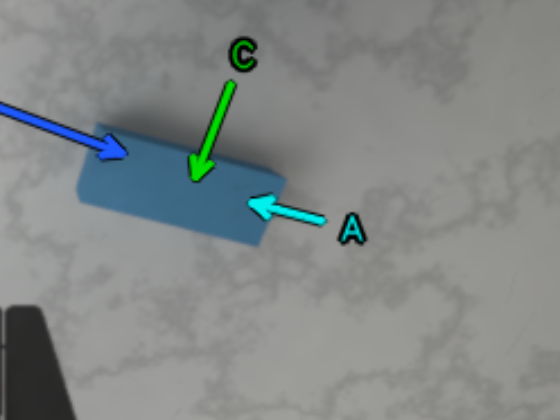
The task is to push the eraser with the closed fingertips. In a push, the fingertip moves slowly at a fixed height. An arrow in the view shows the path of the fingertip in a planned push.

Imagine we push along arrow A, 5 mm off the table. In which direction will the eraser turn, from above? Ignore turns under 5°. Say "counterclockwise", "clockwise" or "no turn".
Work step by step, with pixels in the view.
The push goes from (321, 220) to (252, 203).
In the view, it goes mostly left.
The center of mass is at (176, 184).
The push's line passes through the center of mass.
Pushing left, through the center of mass, slides it with almost no turn.
Answer: no turn
